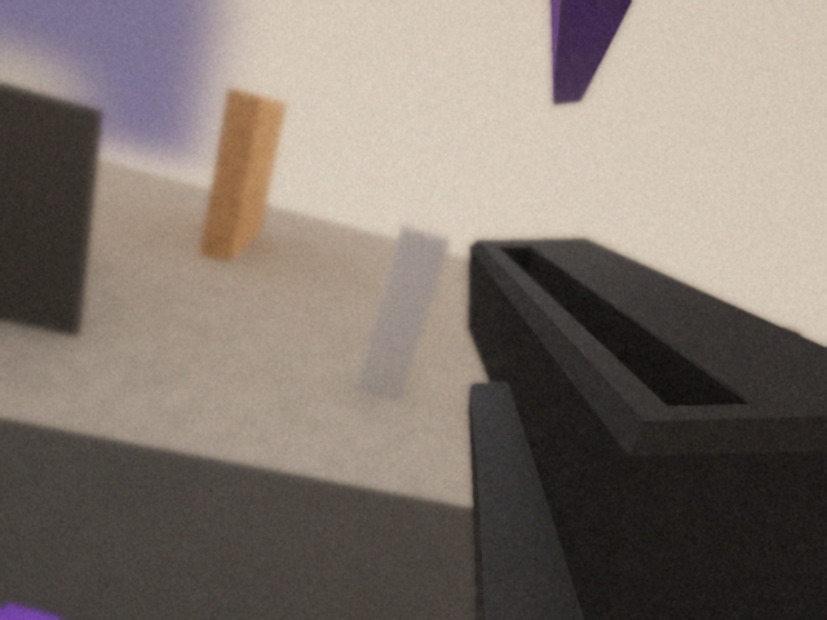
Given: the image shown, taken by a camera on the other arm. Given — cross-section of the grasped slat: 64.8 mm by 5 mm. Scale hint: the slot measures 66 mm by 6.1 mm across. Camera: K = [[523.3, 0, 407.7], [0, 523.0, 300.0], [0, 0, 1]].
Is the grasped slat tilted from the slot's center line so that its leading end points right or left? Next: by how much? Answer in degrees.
5 degrees right
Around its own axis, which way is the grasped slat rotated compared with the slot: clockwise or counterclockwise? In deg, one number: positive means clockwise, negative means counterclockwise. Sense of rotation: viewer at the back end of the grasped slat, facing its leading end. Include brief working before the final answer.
Across its leading end, its midline runs from (554, 74) to (600, 67)
Matched to the slot, that would run from (555, 73) to (598, 69)
So it's rolled about 16° clockwise
Answer: 16
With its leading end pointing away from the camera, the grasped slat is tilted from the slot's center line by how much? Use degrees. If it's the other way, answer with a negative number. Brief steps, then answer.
If it were straight, the grasped slat would be seen about 97° from end-on
It's seen about 99° from end-on
Its back end leans 99 - 97 = 2° away from the camera, so its leading end points towards the camera
Answer: -2
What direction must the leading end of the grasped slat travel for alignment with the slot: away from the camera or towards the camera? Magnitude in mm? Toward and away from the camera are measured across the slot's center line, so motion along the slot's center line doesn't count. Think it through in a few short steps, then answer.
Leading end at (577, 71), slot at (568, 290)
Gap along the axis ≈ 26.9 mm
Pushed straight in, it lands at (562, 296)
Its miss has a component of 6.9 px towards the camera
Scale that way ≈ 1.94 px/mm
Offset = 6.9 / 1.94 = 3.6 mm
Answer: 3.6 mm away
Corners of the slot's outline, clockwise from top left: (499, 247), (530, 246), (750, 402), (668, 404)
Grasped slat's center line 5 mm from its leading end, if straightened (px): (580, 22)
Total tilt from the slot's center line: 5 degrees
